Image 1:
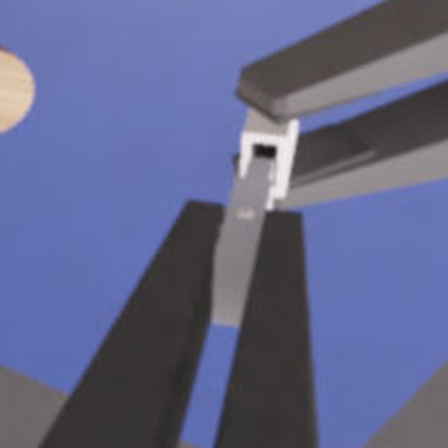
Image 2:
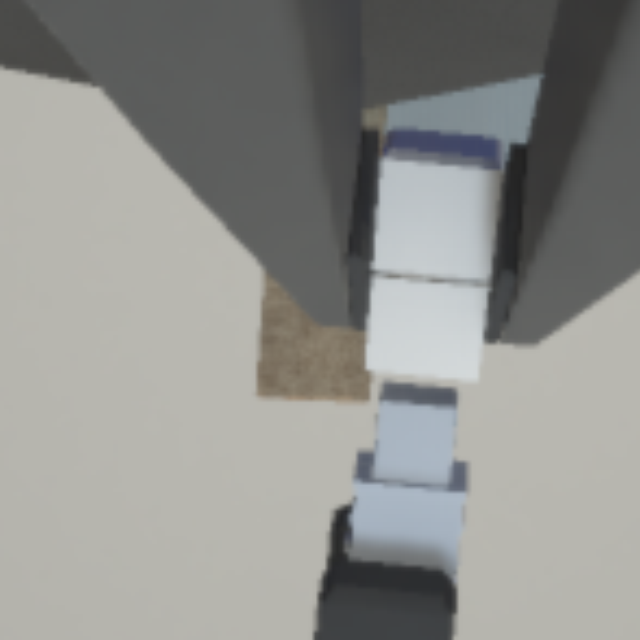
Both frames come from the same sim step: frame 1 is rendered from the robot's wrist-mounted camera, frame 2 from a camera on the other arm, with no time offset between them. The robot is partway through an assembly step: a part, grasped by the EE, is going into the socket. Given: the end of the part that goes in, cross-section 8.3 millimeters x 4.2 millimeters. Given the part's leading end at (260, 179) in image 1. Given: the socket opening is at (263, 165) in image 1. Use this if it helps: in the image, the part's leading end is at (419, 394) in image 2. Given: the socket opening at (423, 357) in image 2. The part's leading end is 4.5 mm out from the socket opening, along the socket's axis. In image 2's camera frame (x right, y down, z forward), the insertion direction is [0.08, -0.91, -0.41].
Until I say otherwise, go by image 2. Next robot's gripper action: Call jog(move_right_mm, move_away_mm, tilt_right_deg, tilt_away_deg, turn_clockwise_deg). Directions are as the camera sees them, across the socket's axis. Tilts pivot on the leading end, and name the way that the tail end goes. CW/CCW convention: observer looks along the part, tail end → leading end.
jog(0.0, 0.0, 0, 0, 0)
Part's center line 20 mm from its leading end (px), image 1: (243, 248)
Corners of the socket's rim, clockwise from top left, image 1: (251, 141), (278, 144), (275, 189), (248, 186)
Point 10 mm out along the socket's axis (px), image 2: (415, 438)
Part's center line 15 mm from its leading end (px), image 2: (407, 511)
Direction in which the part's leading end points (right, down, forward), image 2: [0.08, -0.91, -0.41]
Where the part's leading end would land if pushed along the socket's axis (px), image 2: (423, 357)
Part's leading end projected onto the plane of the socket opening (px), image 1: (263, 165)

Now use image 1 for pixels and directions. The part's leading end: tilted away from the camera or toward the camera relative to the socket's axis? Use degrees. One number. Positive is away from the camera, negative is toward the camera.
0

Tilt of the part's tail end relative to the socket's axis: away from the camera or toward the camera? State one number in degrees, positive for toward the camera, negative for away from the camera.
0
